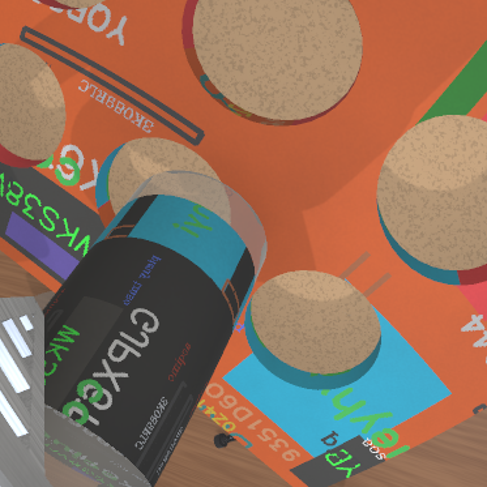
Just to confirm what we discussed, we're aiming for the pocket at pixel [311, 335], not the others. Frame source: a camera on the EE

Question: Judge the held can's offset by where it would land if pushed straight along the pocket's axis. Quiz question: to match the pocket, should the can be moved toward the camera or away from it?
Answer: Away from it
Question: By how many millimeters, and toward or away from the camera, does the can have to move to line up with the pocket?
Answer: 20 mm away from the camera.
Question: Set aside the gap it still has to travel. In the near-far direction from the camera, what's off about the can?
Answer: It's too near the camera.
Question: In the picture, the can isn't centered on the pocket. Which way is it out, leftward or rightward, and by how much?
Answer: Leftward, 40 mm
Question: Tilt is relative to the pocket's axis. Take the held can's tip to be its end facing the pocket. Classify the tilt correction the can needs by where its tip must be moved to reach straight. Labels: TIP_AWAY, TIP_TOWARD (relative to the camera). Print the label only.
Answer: TIP_AWAY
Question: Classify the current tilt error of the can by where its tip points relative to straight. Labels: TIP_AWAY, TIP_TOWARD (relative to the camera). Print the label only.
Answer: TIP_TOWARD
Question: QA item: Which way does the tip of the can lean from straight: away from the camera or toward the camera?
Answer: The tip leans 15.1° toward the camera.
